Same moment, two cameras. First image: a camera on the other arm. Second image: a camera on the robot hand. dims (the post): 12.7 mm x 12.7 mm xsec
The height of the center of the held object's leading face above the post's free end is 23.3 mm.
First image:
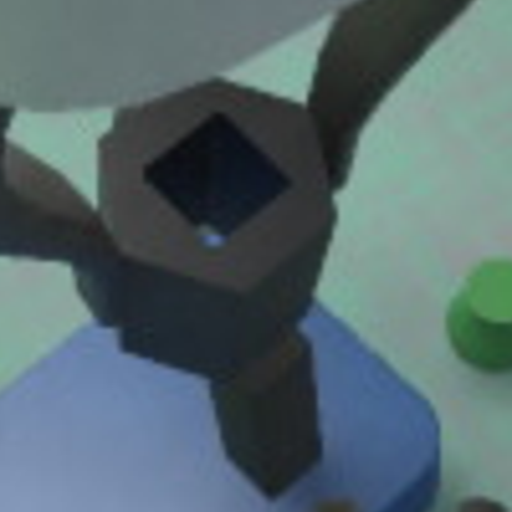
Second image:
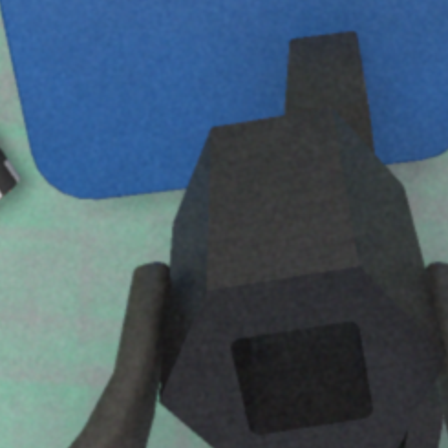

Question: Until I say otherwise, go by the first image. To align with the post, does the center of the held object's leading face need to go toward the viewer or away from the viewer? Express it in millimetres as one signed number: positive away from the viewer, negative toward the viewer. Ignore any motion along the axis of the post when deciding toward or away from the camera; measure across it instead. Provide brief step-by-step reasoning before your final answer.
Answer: The first image: leading end at [202, 283], post at [254, 342]
The second image: leading end at [288, 203], post at [331, 146]
Let g be the gap along the axis, d the offset away from the first image's camera, and s the offset to the right in the first image
s ≈ -5.7 mm
In the first image it looks 9.1 mm out along the axis: 0.46 g + 0.89 d + 0.02 s = 9.1
In the second image it looks 7.0 mm out along the axis: 0.34 g - 0.83 d + 0.43 s = 7.0
Solving: g = 23.5 mm, d = -1.8 mm
=> 1.8
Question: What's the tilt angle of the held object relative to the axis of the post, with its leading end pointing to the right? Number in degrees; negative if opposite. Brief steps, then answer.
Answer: Leading end at [202, 283]
30 mm back along its center line: [215, 186]
If it were straight, that would be at [176, 161]
The difference has a component of 33.7 px to the right
At about 8.35 px/mm, that's 33.7 / 8.35 = 4.0 mm
Its rear end leans asin(4.0 / 30) = 8° that way, so its leading end points to the left
=> -8
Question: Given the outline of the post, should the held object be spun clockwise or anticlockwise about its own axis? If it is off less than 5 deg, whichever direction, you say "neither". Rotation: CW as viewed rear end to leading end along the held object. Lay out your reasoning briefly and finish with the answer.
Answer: Across its leading end, its midline runs from [139, 217] to [267, 351]
Matched to the post, that would run from [140, 216] to [266, 352]
So it's rolled about 1° anticlockwise
=> neither
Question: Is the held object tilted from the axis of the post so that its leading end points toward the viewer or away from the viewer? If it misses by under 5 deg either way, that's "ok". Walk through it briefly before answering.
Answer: If it were straight, the held object would be seen about 30° from end-on
It's seen about 23° from end-on
Its rear end leans 30 - 23 = 7° toward the viewer, so its leading end points away from the viewer
=> Away
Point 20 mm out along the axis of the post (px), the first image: [243, 276]
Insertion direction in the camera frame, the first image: [0.00, 0.52, 0.85]
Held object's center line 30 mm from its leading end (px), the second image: [301, 363]
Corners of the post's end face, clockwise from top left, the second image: [282, 111], [368, 100], [378, 180], [294, 191]
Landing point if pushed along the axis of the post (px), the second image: [291, 141]
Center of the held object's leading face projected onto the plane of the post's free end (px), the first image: [218, 360]
